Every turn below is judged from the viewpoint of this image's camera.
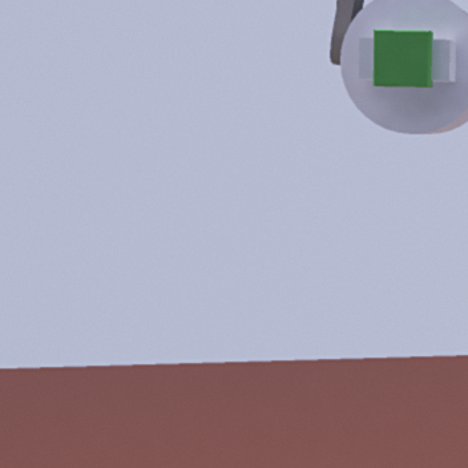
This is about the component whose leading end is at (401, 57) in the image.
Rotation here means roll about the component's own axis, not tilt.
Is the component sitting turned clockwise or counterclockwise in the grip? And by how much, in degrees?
9° counterclockwise
